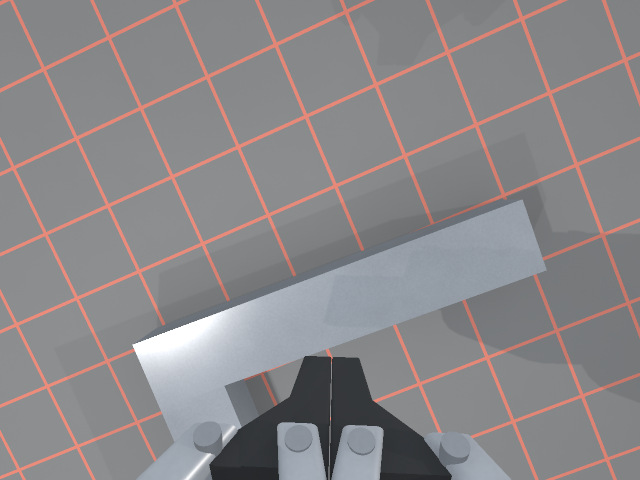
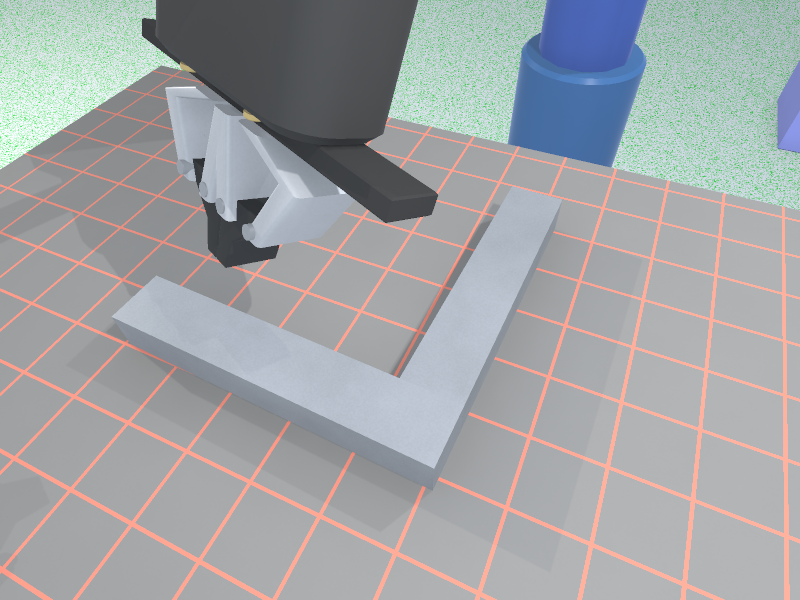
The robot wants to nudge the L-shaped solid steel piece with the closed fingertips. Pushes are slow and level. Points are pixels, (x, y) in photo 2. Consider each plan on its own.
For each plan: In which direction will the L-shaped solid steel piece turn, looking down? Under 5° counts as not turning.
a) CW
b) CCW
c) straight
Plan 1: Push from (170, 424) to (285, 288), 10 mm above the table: a
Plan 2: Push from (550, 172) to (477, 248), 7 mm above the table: c
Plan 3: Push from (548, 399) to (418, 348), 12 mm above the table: c
